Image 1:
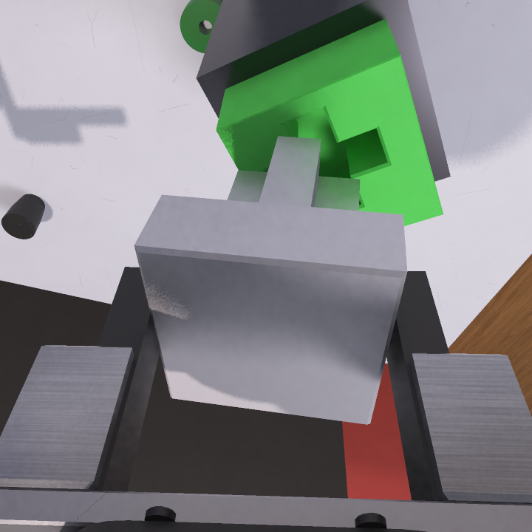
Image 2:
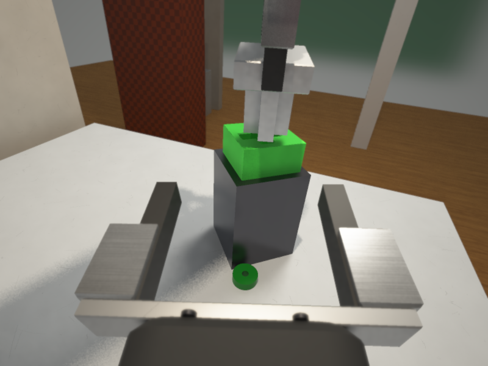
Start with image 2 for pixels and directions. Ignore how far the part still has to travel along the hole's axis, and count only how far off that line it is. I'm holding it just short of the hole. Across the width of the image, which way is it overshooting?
To the right.
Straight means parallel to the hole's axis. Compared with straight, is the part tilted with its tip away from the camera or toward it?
It's tilted with its tip away from the camera.
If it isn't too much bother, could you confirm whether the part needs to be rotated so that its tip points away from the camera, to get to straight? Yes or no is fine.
No
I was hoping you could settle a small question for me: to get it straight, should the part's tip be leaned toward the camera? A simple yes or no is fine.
Yes
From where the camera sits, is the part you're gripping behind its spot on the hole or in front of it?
In front
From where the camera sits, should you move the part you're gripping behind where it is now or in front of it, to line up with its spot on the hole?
Behind
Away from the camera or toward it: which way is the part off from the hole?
toward
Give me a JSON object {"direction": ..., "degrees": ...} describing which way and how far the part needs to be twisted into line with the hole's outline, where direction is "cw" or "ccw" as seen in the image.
{"direction": "ccw", "degrees": 24}
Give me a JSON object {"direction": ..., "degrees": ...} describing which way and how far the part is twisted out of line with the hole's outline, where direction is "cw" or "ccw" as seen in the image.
{"direction": "cw", "degrees": 24}
